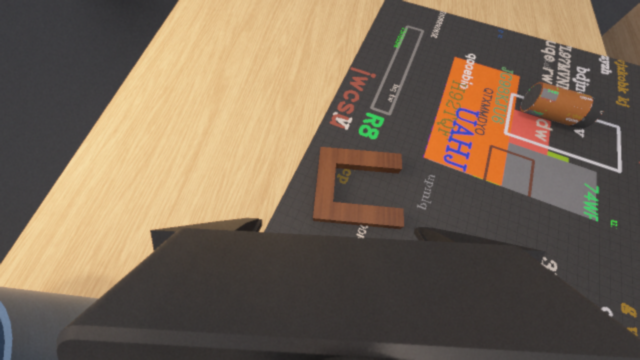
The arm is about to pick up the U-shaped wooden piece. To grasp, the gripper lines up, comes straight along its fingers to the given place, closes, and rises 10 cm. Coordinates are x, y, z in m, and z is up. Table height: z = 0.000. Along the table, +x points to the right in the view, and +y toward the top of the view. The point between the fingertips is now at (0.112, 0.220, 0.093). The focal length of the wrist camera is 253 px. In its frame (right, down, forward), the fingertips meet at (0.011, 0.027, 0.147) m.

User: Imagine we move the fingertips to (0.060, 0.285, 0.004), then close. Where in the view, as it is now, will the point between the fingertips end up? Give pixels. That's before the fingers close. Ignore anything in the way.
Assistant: (277, 180)

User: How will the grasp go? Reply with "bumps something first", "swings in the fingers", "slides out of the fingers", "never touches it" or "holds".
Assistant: bumps something first
